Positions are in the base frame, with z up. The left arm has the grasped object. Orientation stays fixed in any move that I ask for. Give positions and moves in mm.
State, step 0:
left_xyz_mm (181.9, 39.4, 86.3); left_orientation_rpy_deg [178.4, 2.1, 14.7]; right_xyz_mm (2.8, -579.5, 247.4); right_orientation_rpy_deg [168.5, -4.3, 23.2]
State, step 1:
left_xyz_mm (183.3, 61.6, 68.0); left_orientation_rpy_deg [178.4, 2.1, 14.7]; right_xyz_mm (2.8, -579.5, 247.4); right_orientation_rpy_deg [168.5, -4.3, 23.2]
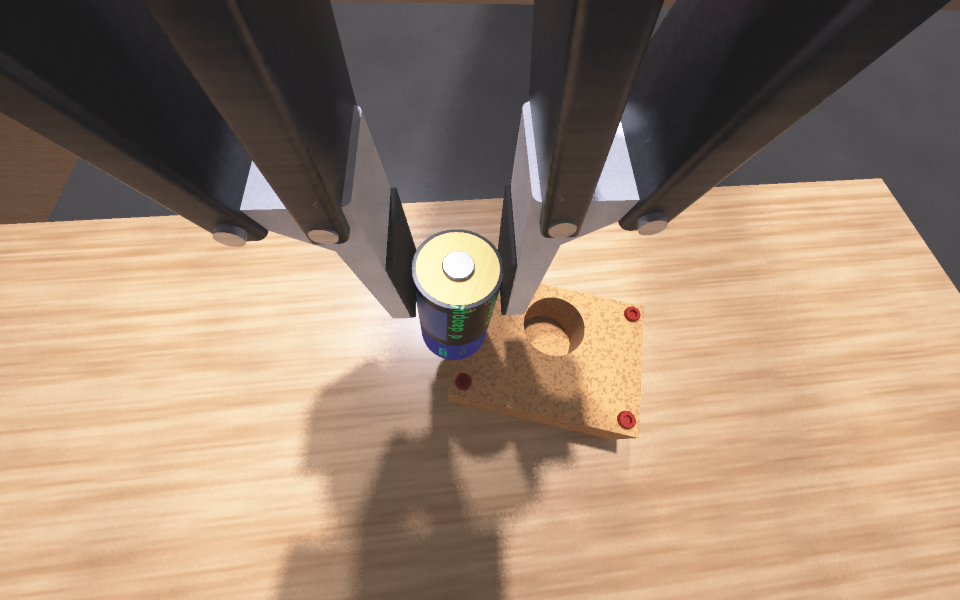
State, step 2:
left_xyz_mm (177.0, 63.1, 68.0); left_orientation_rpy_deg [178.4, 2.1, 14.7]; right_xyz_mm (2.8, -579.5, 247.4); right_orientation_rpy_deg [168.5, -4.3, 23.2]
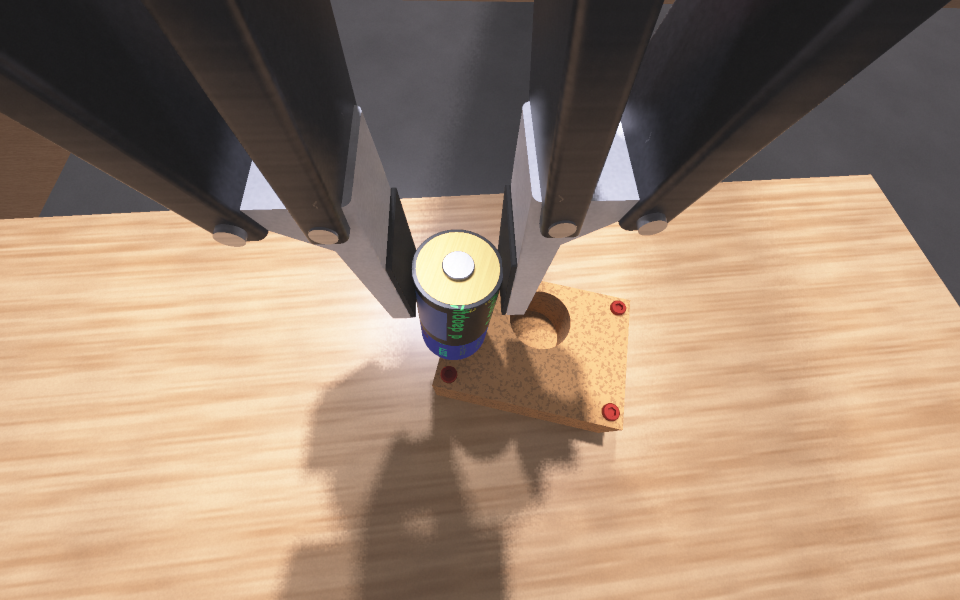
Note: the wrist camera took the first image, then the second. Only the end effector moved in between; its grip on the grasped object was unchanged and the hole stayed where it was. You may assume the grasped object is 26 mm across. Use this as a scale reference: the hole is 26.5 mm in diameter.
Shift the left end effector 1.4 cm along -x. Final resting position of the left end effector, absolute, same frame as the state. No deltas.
(163.0, 63.1, 68.0)

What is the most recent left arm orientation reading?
[178.4, 2.1, 14.7]

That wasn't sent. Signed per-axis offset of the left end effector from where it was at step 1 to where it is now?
(-6.3, 1.5, 0.0)
